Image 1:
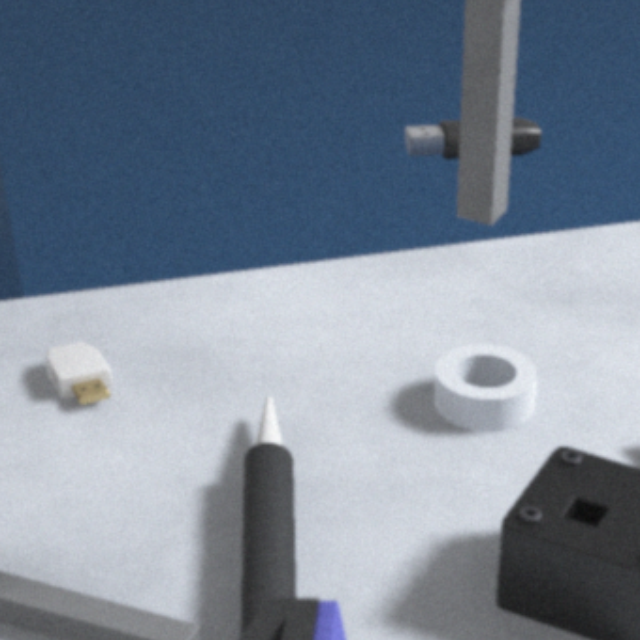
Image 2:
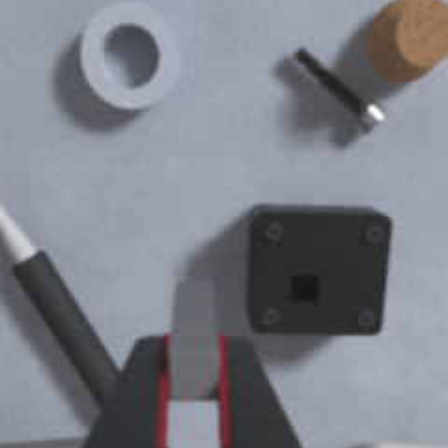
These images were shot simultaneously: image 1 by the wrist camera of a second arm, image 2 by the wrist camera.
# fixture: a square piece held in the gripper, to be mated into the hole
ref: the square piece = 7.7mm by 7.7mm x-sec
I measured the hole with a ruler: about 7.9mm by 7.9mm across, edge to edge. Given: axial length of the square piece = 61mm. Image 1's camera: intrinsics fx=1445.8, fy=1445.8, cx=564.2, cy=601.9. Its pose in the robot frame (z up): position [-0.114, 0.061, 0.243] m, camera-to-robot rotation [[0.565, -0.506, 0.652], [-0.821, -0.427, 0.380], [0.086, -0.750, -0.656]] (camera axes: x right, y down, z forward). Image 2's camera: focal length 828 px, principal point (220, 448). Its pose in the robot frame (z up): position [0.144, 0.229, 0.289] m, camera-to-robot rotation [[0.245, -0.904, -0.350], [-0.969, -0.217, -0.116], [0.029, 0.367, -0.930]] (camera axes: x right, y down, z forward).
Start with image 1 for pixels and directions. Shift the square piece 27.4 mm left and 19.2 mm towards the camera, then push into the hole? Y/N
No. That move goes the wrong way. Shift the square piece 27.4 mm right and 19.2 mm towards the camera. Then guide it straight in.

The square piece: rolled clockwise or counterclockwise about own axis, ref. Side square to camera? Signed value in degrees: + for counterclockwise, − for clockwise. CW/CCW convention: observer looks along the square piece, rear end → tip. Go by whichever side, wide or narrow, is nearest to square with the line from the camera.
-22.5

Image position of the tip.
(481, 214)

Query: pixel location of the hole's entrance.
(585, 511)

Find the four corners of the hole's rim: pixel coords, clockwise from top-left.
(575, 496), (608, 506), (596, 526), (562, 515)

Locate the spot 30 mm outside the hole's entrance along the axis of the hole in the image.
(599, 396)

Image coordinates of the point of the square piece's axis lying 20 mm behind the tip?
(486, 119)

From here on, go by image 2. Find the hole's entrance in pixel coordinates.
(304, 289)

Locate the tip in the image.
(193, 297)

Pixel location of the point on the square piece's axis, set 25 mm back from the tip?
(193, 323)

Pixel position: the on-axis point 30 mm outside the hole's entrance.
(318, 311)

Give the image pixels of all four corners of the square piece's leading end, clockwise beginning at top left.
(176, 280), (211, 280), (211, 315), (176, 314)

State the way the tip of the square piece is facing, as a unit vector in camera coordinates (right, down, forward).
[-0.03, -0.37, 0.93]

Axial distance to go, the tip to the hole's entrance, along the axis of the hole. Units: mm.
58.9 mm

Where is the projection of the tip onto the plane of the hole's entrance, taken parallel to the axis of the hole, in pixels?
(194, 257)

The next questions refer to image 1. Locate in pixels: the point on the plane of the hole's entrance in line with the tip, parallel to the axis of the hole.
(469, 450)

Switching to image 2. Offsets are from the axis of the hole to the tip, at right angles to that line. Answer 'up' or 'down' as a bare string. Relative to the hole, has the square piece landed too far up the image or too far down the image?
up

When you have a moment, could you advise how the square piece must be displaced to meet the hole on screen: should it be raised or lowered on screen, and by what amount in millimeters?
Lowered, 9.4 mm

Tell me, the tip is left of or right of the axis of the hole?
Left

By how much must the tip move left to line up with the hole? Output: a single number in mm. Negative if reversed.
-32.1
